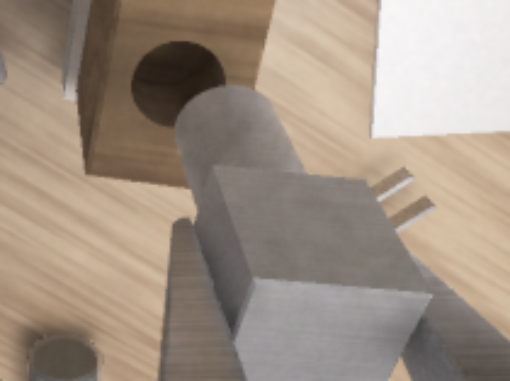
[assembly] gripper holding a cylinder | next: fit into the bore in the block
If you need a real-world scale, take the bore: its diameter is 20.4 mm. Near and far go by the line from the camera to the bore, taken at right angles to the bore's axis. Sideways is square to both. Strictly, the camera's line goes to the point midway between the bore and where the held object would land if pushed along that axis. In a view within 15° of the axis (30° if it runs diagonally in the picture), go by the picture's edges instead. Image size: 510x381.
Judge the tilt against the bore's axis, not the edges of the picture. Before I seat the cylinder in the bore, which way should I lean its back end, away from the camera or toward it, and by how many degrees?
Toward the camera, by 11 degrees.
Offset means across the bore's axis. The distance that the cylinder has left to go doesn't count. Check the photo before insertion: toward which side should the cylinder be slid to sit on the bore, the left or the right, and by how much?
The left, 5.0 mm
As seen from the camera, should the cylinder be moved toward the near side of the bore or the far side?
near
